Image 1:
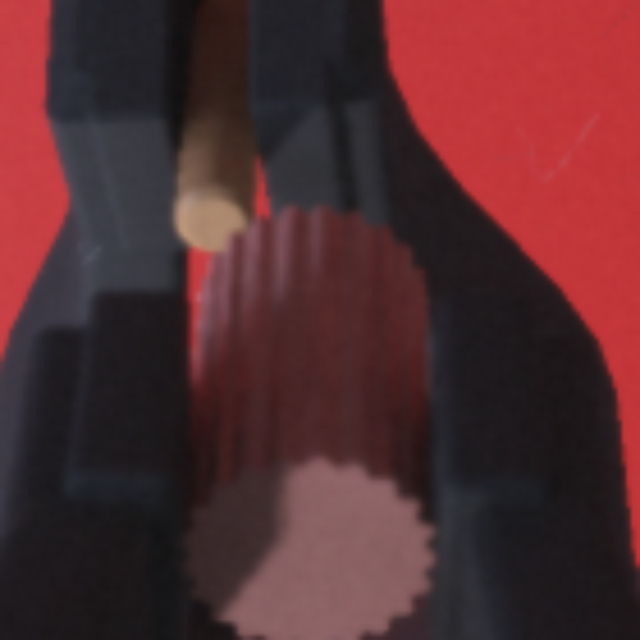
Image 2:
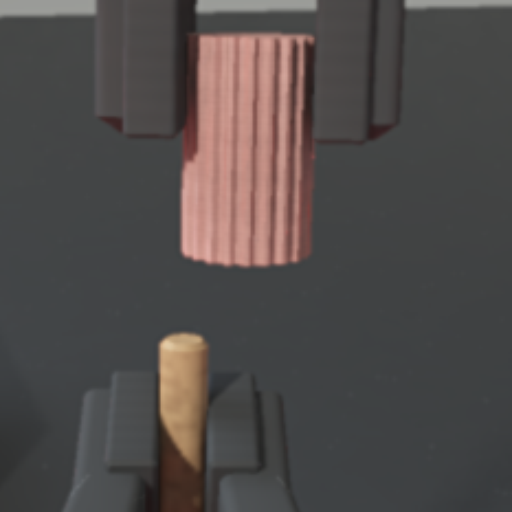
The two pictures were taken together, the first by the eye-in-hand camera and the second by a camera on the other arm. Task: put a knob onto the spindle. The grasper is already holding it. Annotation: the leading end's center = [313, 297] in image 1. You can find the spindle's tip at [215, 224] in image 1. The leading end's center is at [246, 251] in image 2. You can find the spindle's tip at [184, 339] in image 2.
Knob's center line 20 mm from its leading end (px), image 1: [309, 508]
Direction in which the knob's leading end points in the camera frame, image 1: [-0.01, -0.54, 0.84]
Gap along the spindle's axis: 10 mm
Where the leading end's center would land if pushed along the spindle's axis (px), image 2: [244, 337]
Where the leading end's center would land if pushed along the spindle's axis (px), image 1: [314, 207]

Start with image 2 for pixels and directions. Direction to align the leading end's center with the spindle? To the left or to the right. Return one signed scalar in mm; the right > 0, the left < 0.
-7

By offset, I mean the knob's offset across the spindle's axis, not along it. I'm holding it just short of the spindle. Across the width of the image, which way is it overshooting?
To the right.

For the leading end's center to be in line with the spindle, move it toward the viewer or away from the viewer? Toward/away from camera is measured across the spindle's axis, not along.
Toward

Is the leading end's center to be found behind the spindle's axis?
Yes

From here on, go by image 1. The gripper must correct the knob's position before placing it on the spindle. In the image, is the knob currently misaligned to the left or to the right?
To the right

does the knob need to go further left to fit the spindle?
yes

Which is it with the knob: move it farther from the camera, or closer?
Move it farther from the camera, 2 mm.

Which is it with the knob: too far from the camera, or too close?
Too close to the camera, 2 mm.
